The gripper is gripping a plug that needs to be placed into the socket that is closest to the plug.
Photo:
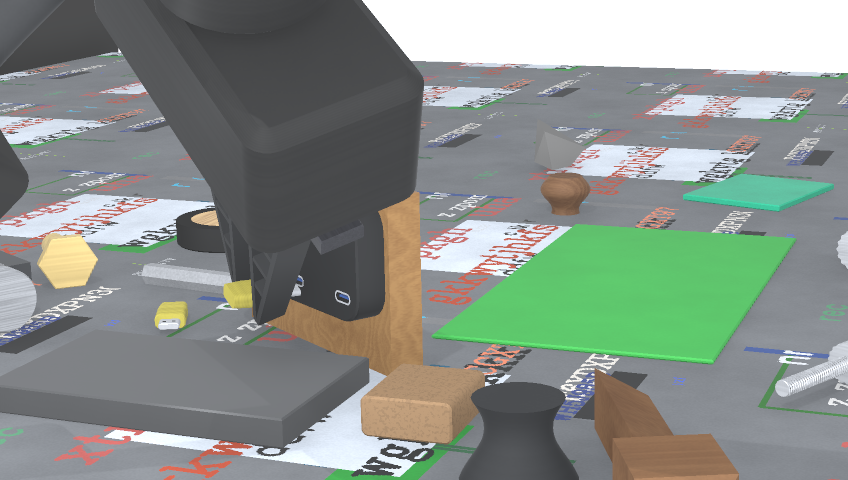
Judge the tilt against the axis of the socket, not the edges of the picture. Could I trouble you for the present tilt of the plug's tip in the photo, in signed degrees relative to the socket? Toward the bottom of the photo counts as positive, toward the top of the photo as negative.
+4°
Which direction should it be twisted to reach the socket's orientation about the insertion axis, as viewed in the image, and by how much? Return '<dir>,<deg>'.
counterclockwise,18
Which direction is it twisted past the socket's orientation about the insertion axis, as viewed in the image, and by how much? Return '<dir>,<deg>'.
clockwise,18
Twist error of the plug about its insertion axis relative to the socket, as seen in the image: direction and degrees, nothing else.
clockwise 18°
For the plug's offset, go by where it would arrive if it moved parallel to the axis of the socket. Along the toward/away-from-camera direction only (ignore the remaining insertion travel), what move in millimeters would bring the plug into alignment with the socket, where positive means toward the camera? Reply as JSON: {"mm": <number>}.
{"mm": -1.4}
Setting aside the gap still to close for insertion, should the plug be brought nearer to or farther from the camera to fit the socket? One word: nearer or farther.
farther
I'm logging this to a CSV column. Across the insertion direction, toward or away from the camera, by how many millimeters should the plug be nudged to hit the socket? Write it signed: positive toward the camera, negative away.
-1.4
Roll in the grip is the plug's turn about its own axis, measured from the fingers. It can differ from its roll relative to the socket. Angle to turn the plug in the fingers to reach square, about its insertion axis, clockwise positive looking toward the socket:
+16°
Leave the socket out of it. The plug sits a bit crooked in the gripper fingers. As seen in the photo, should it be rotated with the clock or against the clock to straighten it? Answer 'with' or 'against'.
with
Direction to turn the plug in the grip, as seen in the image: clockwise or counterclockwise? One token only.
clockwise
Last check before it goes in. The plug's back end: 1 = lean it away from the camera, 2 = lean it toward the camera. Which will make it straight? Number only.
2
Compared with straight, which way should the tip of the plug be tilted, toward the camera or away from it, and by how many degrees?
Away from the camera, 6°
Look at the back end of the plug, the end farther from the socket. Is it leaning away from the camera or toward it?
Away
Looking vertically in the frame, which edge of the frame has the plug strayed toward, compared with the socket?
The bottom edge
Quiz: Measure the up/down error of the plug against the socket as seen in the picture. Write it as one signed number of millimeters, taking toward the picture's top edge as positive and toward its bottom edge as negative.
-2.9 mm
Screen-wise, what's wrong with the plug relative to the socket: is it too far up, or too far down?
It's too far down on the screen.
